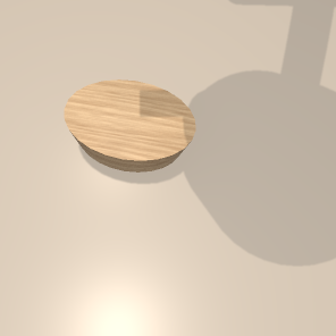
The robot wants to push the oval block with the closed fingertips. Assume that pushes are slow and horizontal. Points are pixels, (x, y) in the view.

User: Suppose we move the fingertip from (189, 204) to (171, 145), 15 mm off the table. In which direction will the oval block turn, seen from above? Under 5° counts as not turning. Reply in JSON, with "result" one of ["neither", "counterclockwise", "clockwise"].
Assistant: {"result": "counterclockwise"}
